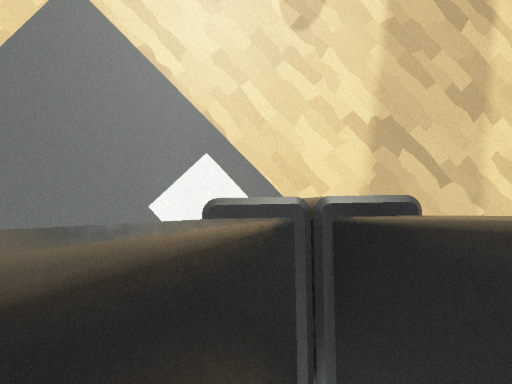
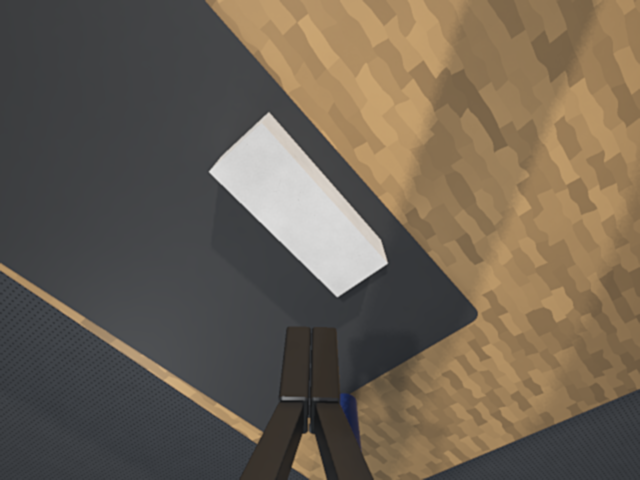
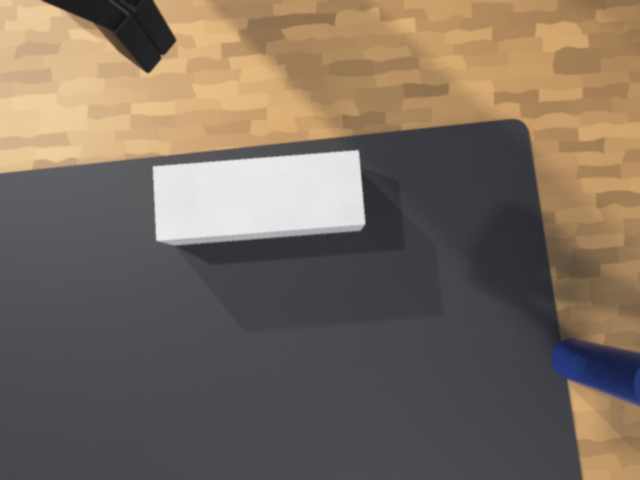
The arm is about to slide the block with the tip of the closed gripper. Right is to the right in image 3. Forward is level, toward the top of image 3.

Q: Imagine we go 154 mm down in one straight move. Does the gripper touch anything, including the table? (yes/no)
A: yes
